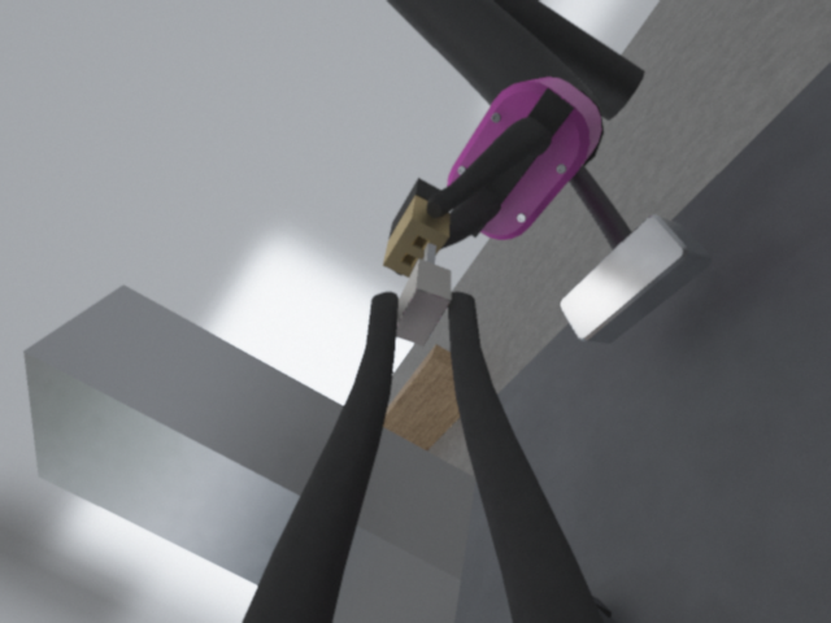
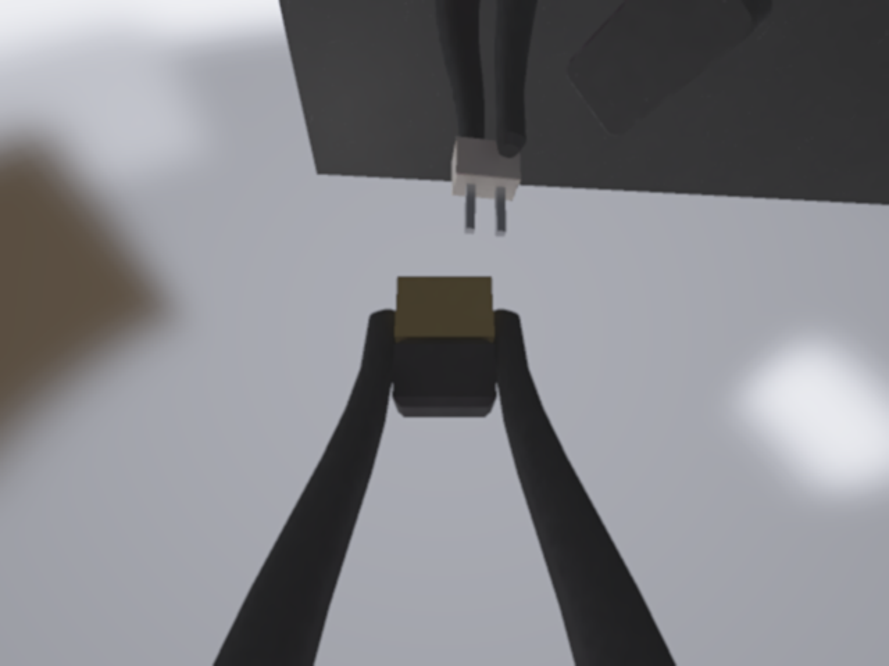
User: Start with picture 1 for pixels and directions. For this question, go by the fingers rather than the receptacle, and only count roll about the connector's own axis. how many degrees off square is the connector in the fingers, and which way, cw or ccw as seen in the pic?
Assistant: 23° cw
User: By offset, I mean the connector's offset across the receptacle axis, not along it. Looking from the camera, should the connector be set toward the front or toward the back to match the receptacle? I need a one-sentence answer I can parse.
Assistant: It should be set toward the back.
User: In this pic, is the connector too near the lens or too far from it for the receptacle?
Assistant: Too near
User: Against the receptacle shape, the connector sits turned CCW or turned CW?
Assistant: CCW
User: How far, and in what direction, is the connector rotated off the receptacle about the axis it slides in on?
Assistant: 6 degrees counterclockwise
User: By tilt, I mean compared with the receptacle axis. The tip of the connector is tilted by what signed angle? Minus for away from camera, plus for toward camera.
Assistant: -2°
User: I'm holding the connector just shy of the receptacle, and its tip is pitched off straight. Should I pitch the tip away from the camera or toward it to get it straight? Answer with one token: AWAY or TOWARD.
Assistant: TOWARD
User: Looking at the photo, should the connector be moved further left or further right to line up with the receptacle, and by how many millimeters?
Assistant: Further left, 3.4 mm
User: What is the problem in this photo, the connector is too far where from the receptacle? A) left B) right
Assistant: B
